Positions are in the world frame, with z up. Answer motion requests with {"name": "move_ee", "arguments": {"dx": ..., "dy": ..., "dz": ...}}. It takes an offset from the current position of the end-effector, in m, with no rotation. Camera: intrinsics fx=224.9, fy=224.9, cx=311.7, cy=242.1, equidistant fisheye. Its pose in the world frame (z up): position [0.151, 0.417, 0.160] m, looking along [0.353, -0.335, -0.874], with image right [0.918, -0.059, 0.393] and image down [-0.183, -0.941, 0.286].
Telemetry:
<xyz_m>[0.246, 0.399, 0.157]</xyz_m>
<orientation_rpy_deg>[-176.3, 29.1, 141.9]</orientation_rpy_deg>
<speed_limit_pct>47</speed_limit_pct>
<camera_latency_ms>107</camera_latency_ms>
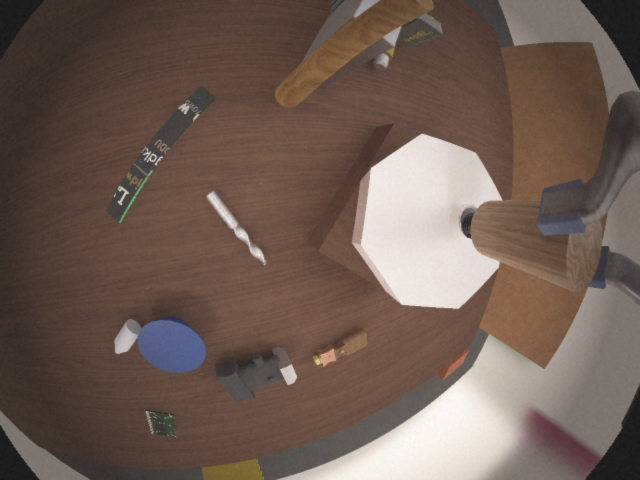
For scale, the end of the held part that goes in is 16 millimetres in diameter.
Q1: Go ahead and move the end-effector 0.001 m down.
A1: {"name": "move_ee", "arguments": {"dx": 0.000, "dy": 0.000, "dz": -0.001}}

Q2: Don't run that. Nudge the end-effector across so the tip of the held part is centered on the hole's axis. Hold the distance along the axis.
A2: {"name": "move_ee", "arguments": {"dx": 0.002, "dy": 0.003, "dz": 0.000}}
